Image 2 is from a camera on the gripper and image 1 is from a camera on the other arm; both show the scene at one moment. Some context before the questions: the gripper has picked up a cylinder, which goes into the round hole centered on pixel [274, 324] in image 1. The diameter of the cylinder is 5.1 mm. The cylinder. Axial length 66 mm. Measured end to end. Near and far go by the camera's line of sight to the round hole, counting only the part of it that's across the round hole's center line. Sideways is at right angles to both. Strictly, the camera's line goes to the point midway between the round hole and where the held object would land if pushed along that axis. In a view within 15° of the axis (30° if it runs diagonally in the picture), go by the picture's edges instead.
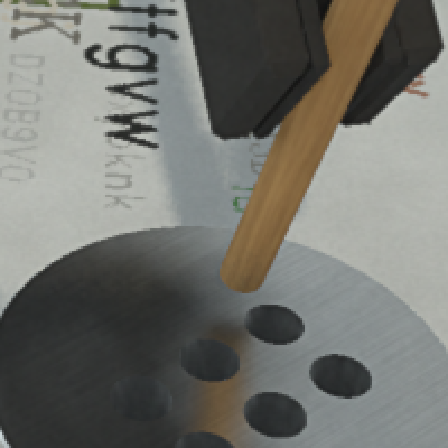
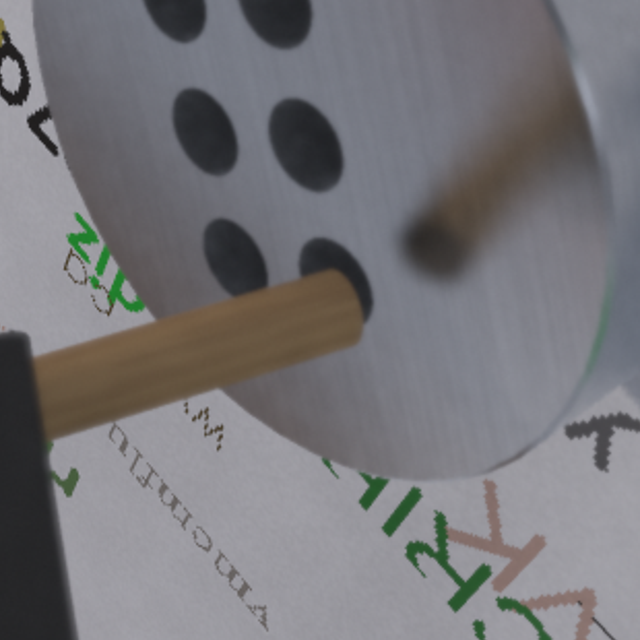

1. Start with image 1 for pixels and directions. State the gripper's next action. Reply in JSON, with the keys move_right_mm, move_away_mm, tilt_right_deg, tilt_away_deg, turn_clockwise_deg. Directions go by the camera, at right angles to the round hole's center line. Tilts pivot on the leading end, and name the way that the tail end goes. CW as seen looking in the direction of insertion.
{"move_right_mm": 4.8, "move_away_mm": -2.1, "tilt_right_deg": -7, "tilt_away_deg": 13, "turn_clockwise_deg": 0}
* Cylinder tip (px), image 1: (242, 274)
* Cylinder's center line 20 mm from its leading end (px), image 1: (290, 165)
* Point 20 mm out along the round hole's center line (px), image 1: (308, 185)
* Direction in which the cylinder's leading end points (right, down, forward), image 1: [-0.06, 0.50, 0.86]
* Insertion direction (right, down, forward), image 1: [-0.01, 0.71, 0.70]
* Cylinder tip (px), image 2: (340, 308)
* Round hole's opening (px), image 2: (335, 282)
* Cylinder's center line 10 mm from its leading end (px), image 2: (203, 349)
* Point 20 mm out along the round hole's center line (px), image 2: (114, 413)
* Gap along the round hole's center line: 4.5 mm
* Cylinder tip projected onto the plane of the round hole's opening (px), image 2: (387, 279)
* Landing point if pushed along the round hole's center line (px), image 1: (235, 303)
